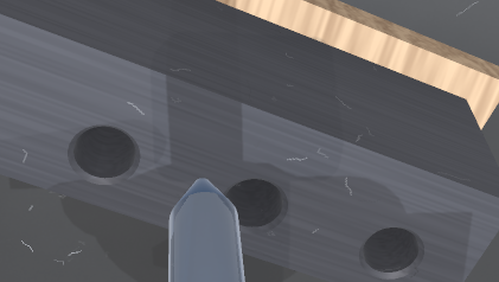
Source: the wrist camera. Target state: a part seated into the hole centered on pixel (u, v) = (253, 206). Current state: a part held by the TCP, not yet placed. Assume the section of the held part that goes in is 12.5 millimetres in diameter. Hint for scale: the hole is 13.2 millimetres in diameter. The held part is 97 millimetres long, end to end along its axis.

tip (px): (202, 184)
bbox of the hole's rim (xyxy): [224, 181, 283, 230]
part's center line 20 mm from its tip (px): (205, 252)
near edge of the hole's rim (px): (254, 181)
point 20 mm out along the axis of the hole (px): (256, 268)
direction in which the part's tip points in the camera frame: [-0.12, -0.38, 0.92]
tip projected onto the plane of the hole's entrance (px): (204, 131)
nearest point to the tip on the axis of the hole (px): (255, 263)
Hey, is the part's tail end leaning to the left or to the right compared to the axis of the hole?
right
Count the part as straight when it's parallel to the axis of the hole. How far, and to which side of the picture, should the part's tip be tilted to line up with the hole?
3° to the right
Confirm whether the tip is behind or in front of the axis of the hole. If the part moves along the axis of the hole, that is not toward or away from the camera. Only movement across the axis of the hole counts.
in front
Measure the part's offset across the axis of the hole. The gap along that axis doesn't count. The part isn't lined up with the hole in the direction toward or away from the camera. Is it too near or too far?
Too near
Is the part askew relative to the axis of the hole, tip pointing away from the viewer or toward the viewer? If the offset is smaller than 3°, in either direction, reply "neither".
neither
